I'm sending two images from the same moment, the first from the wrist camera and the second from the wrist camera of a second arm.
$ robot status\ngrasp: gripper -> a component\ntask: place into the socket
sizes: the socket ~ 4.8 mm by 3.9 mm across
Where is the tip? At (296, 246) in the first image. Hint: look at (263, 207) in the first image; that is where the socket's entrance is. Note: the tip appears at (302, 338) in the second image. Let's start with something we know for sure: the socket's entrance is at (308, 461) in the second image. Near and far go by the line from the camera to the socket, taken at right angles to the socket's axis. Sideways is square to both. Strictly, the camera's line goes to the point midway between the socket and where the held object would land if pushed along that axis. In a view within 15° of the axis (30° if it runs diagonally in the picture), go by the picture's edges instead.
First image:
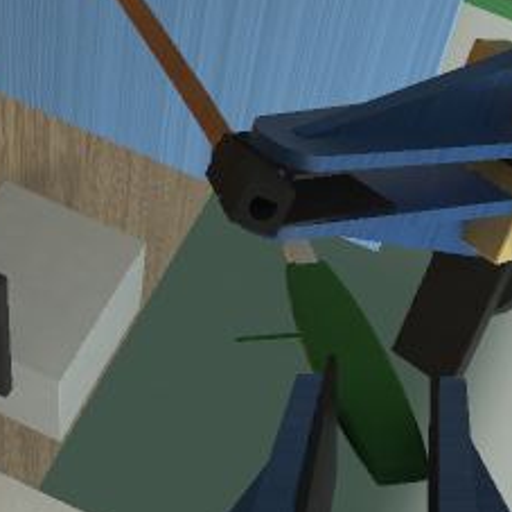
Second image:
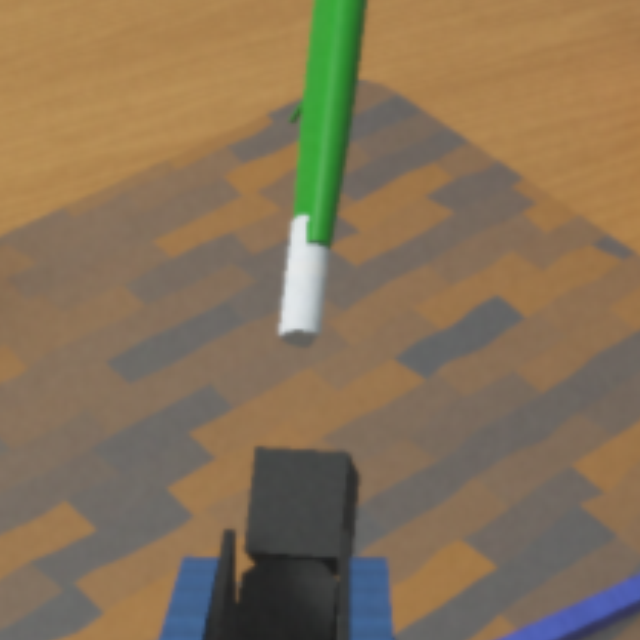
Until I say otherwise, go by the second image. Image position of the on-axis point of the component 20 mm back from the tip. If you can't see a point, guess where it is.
(323, 148)
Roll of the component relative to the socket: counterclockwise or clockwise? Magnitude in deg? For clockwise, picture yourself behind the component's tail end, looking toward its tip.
26° counterclockwise
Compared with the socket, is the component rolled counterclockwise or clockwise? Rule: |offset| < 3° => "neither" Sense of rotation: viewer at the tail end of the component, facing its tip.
counterclockwise
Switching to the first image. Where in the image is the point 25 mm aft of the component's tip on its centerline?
(327, 315)
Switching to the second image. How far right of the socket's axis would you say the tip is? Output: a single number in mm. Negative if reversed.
-1.7
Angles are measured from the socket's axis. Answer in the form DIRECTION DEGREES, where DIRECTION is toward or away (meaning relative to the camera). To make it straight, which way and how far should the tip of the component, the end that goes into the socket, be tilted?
away 5
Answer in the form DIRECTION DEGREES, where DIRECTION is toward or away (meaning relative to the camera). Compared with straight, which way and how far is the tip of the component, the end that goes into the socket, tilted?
toward 5
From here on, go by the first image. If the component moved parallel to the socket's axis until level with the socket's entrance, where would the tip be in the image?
(280, 220)
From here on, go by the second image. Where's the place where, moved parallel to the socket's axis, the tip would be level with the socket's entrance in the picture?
(290, 449)
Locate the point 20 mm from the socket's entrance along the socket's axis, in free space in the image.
(329, 257)
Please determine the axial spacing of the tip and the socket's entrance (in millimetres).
10.5
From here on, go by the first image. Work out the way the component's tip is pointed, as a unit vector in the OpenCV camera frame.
[-0.28, -0.27, 0.92]
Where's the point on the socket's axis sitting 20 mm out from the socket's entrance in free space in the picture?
(293, 257)
